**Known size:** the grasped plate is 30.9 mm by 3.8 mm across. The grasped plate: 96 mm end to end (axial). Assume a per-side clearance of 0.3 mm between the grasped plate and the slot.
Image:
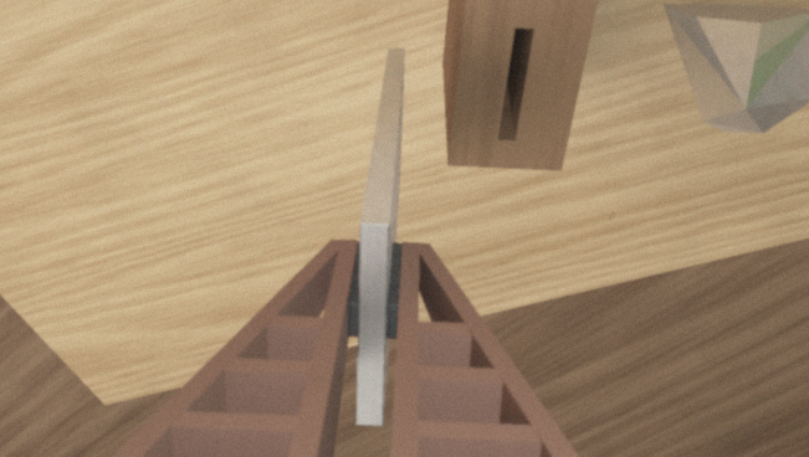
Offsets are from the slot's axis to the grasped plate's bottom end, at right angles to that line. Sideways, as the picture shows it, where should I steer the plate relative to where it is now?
Further right
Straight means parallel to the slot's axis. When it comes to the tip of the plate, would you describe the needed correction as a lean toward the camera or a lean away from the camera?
Toward
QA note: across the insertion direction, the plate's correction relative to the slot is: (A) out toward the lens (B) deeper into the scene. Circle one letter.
A
